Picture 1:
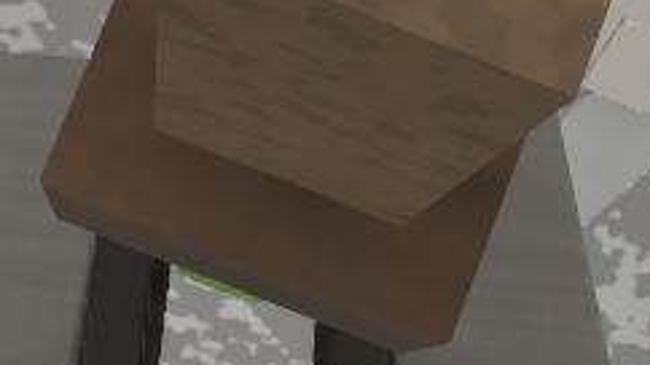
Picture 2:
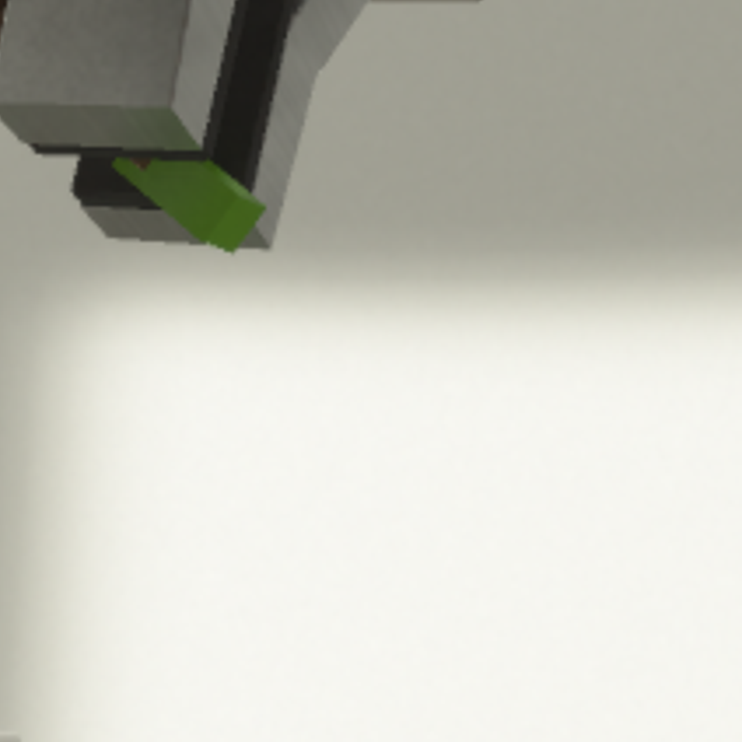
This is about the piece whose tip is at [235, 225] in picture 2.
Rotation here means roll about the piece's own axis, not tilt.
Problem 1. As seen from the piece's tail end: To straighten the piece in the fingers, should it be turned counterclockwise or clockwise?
Counterclockwise
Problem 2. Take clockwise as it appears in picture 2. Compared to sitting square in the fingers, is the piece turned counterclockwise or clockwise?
Counterclockwise
